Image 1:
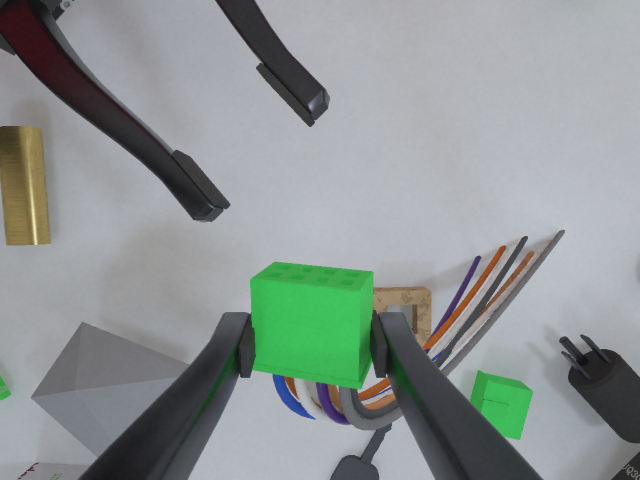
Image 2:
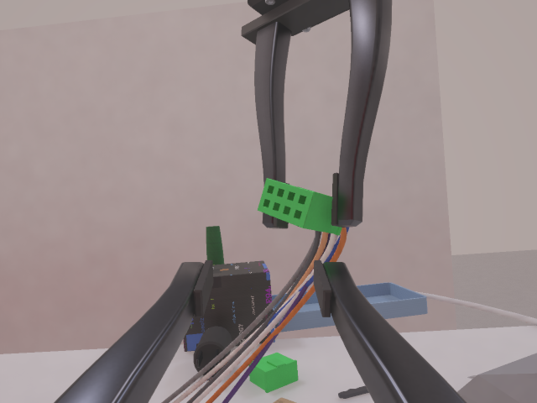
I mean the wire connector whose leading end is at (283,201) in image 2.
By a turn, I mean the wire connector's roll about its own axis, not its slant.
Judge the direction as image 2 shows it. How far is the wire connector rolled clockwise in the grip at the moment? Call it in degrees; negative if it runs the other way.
18

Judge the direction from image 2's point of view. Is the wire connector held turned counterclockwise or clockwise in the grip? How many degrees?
18° clockwise

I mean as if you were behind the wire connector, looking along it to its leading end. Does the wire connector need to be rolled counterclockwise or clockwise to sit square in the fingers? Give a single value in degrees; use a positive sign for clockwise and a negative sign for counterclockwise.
18

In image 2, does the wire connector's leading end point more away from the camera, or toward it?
Toward
